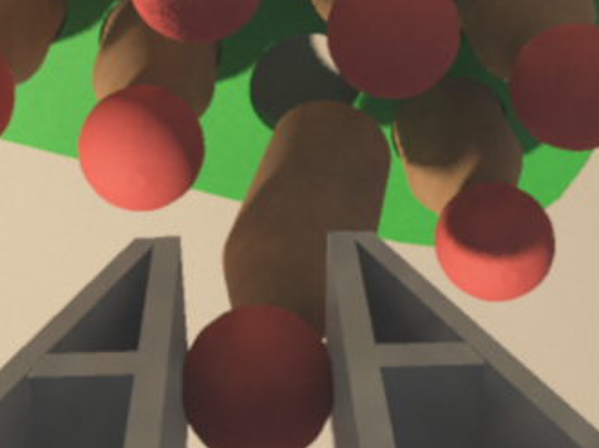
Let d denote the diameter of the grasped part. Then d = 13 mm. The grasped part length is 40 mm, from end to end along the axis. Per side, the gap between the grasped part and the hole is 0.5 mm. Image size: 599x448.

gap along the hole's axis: 11.9 mm
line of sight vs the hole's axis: 27°
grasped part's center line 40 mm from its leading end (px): (239, 442)
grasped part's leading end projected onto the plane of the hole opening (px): (322, 100)
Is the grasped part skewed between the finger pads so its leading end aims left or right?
right
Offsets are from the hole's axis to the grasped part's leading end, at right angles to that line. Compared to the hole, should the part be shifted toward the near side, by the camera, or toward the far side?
Toward the near side, 1.8 mm.
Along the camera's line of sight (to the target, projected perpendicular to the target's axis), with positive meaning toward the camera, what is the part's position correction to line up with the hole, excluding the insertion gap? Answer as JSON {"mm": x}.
{"mm": 1.8}
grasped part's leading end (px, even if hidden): (330, 152)
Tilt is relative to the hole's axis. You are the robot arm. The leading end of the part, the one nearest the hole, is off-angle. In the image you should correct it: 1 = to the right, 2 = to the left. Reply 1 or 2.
2
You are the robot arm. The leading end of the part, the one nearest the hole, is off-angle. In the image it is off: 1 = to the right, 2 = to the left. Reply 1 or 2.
1
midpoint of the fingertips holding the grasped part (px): (256, 310)
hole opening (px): (308, 89)
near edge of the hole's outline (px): (299, 35)
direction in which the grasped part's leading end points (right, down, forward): [0.22, -0.44, 0.87]
